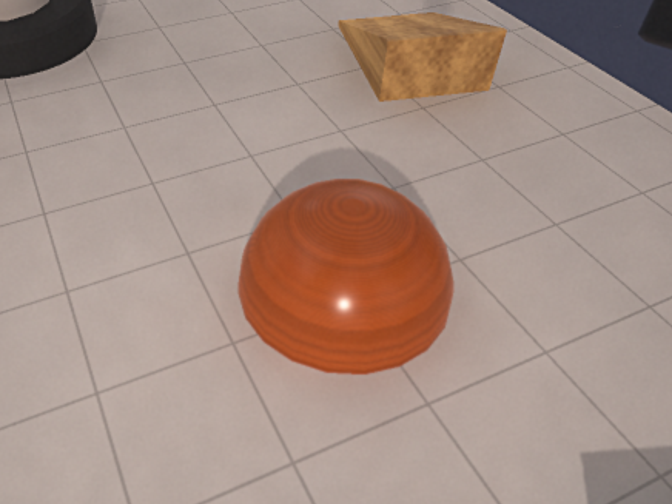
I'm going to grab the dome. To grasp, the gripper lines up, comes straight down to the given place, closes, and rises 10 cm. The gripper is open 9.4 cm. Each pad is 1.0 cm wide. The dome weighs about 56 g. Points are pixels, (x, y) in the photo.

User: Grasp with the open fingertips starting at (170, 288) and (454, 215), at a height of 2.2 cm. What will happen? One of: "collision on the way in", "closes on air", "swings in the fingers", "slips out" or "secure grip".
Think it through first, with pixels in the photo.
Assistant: Way in: clear.
The fingers overlap it by 1.4 cm from their tips.
They meet a corner or a slope.
That's too steep for friction to hold.
Answer: slips out
